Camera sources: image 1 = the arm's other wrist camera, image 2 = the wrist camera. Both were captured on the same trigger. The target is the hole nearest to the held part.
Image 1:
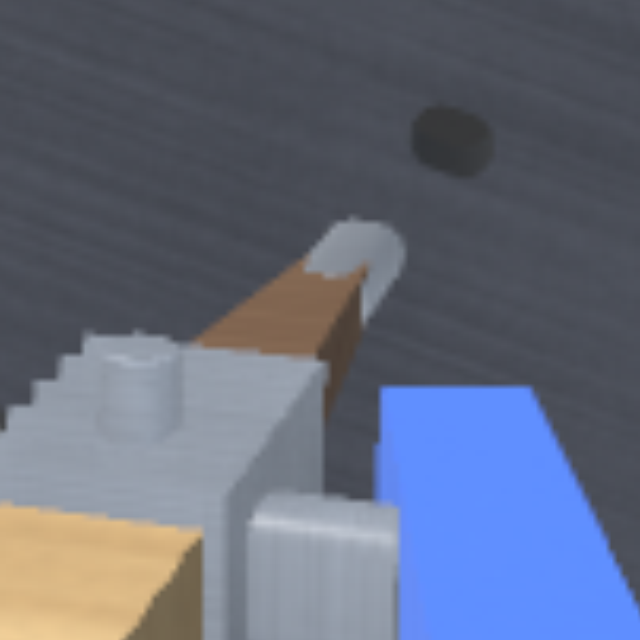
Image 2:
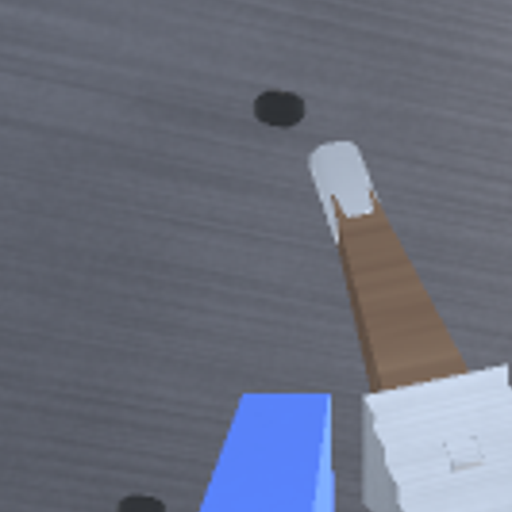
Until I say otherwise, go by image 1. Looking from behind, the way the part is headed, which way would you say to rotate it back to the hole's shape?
Clockwise.
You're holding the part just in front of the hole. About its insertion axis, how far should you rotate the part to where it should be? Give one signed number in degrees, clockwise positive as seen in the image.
+18°
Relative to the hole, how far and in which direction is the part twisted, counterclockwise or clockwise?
It's twisted 18° counterclockwise.
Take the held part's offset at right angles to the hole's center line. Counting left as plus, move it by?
-4.0 mm
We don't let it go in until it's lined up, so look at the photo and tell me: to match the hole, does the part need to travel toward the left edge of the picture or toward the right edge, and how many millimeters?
Toward the right edge, 4.0 mm
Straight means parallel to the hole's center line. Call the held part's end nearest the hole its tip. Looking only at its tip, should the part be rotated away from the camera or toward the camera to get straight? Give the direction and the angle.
Toward the camera, 2°
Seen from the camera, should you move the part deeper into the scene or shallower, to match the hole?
Shallower
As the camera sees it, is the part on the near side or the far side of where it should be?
the far side
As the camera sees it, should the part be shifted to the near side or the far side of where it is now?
the near side
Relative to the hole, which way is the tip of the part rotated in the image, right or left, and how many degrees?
Right, 10 degrees
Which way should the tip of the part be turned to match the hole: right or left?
Left
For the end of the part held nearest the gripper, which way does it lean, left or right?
left
